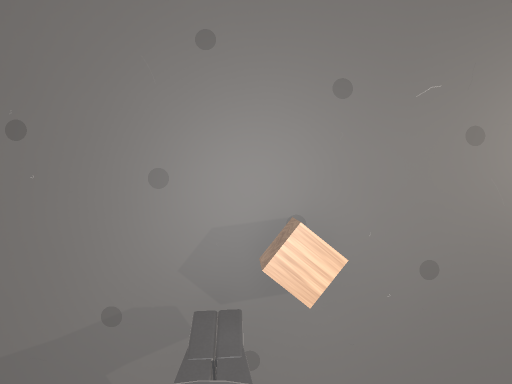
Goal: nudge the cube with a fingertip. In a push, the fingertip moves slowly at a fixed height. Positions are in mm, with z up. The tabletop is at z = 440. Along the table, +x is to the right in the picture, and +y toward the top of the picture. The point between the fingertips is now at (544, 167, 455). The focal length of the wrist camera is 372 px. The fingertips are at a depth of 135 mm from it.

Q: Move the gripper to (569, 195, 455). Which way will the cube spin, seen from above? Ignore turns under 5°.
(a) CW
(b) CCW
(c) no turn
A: a
